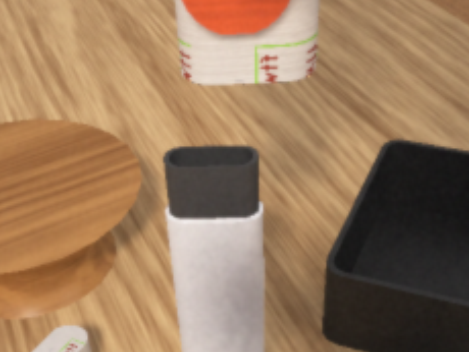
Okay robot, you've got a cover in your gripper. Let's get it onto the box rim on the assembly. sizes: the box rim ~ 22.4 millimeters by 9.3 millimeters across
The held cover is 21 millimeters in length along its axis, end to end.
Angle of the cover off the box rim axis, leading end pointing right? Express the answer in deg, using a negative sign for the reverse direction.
0
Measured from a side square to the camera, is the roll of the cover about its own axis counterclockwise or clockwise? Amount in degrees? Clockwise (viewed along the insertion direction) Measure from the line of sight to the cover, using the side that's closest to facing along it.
1 degree counterclockwise
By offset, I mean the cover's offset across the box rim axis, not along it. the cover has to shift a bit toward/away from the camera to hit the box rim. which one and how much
away, 6.0 mm
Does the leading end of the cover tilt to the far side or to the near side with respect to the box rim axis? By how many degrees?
0 degrees
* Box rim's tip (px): (210, 156)
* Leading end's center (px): (248, 67)
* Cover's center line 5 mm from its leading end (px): (247, 44)
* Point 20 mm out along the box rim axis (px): (205, 78)
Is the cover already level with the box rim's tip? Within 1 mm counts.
No
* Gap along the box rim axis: 25.0 mm
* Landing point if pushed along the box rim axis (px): (250, 168)
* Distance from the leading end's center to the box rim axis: 10.9 mm
